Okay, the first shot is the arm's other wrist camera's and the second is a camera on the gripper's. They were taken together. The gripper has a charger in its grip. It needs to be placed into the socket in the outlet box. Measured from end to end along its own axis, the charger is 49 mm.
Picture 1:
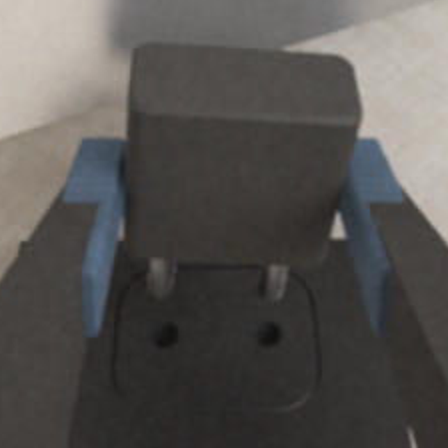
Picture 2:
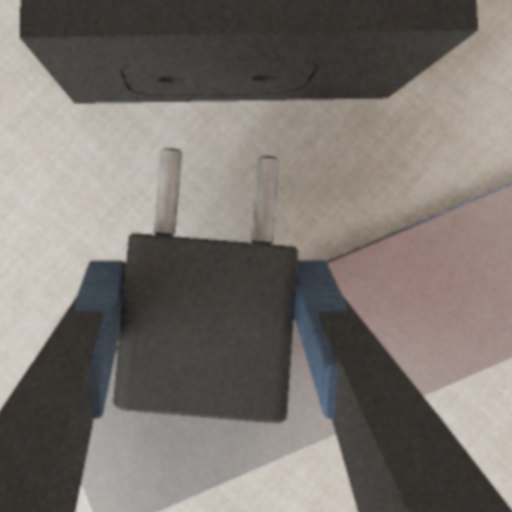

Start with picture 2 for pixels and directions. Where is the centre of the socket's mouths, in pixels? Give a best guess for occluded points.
(218, 78)

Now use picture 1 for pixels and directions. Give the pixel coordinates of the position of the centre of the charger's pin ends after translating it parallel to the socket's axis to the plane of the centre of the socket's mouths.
(216, 340)

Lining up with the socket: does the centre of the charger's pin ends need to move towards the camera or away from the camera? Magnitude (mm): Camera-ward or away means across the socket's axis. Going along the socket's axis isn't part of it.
away, 1 mm

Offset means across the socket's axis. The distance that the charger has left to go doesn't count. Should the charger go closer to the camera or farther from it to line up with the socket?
Farther

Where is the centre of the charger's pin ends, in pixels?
(214, 290)

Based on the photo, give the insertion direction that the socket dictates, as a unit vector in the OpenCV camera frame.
[0.02, 0.79, 0.62]

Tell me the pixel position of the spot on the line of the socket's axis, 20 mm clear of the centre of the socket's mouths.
(214, 267)

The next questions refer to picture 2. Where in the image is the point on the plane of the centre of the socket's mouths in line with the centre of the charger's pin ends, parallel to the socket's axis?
(218, 77)

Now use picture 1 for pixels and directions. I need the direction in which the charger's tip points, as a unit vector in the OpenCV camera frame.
[-0.08, 0.78, 0.62]

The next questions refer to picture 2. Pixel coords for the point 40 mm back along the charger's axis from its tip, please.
(203, 360)

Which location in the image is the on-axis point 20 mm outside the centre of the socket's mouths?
(220, 178)

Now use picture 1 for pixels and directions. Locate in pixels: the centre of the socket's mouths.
(215, 334)

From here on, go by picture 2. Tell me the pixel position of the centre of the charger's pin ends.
(219, 153)

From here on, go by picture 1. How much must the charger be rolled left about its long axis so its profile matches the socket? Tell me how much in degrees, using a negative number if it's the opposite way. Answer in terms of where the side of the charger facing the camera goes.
0

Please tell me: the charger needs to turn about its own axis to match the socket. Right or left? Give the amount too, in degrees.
0 degrees

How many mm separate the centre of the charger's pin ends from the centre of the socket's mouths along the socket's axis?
15 mm
